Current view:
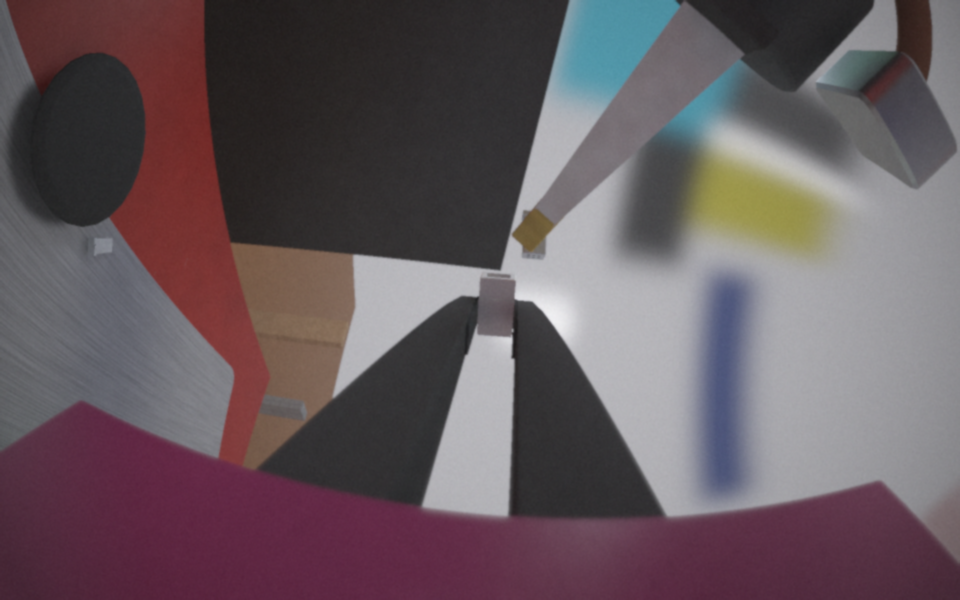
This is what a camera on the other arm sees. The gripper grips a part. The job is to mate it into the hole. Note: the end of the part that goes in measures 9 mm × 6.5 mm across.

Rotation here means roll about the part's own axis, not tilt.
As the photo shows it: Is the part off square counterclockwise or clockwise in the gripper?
Clockwise

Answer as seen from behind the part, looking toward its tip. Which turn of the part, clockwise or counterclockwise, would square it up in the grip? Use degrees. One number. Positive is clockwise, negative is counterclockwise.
32

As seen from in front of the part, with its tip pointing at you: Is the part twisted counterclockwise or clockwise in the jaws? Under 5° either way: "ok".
Clockwise
